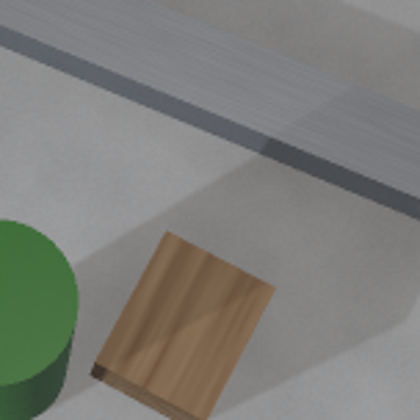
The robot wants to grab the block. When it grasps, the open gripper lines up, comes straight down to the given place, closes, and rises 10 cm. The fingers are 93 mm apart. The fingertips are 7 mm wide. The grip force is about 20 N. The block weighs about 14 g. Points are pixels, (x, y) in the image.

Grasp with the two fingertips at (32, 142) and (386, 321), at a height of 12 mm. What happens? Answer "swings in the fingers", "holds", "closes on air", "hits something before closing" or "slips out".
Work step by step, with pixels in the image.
Way in: clear.
Between the pads: nothing. They close 4 mm to the side of it.
Answer: closes on air
